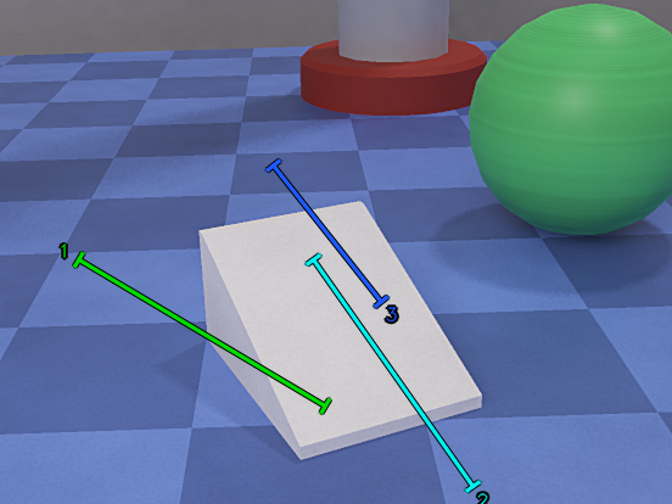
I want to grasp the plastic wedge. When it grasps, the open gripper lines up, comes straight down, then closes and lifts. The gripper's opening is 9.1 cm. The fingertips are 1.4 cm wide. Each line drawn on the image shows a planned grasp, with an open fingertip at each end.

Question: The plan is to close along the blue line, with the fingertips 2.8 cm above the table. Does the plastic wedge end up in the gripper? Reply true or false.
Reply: false
